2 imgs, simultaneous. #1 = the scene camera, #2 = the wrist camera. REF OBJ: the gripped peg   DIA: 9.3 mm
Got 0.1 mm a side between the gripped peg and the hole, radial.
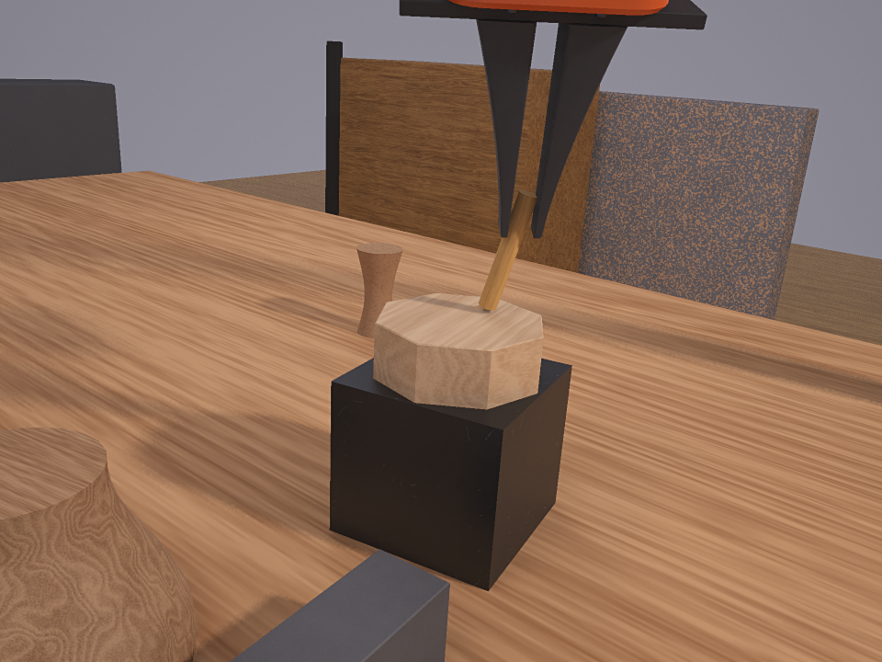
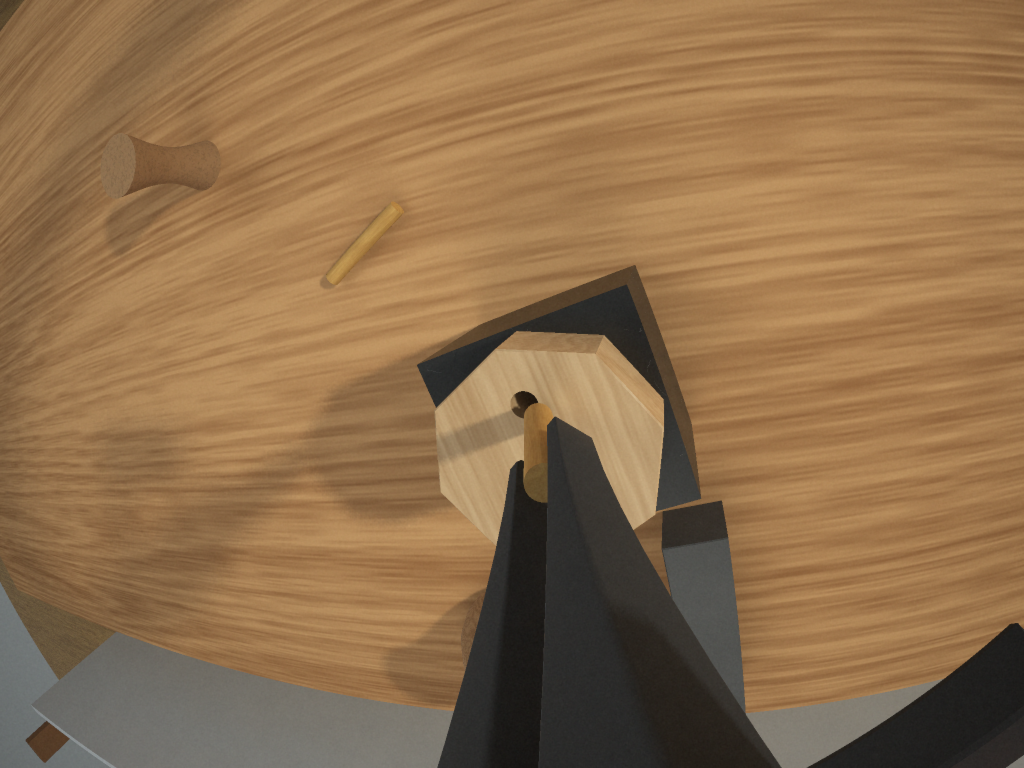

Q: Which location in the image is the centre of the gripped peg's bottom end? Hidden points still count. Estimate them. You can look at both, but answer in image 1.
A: (487, 305)

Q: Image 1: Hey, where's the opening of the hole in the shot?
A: (483, 308)

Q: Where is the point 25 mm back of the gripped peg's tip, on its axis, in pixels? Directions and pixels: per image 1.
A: (504, 260)

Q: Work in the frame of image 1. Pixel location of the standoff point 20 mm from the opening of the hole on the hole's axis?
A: (486, 269)

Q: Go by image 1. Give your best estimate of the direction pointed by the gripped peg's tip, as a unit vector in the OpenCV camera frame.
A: [-0.29, 0.86, 0.42]

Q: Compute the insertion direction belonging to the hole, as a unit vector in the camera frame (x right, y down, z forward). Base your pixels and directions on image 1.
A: [-0.05, 0.94, 0.34]

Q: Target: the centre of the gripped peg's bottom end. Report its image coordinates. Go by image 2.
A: (538, 417)

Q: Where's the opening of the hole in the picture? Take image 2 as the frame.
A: (524, 404)

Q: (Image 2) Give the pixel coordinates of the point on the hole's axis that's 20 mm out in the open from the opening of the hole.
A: (508, 427)

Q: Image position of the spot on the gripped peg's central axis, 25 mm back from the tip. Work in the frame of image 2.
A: (540, 438)

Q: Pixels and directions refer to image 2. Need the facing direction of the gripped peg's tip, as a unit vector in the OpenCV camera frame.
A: [0.02, -0.18, 0.98]

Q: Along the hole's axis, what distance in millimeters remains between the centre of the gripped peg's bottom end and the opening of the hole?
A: 3 mm

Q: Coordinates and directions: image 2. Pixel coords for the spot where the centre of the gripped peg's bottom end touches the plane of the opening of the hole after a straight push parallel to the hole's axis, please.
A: (540, 413)

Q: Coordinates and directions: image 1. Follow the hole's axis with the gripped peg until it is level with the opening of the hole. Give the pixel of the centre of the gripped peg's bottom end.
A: (486, 311)

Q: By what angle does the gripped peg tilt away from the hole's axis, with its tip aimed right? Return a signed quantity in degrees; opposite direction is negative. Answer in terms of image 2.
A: -13

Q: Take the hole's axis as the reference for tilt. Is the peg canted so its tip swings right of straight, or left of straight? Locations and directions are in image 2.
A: Left

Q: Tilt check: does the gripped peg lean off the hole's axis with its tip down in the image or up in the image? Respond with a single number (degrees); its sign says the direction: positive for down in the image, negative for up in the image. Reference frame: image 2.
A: +7

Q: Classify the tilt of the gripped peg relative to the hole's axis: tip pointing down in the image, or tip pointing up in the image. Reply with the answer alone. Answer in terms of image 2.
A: Down

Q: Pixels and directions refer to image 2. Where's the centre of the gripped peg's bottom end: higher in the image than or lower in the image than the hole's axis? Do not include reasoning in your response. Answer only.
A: Lower

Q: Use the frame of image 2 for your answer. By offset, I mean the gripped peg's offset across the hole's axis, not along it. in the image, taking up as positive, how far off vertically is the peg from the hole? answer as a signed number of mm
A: -3 mm

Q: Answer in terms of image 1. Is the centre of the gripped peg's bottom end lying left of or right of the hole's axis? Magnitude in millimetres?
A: 2 mm right

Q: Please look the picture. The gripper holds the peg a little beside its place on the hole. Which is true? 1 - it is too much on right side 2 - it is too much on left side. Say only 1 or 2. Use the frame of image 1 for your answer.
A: 1

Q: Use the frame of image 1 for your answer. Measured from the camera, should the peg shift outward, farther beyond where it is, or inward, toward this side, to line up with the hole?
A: Outward

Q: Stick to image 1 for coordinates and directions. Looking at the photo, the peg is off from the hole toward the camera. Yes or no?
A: Yes
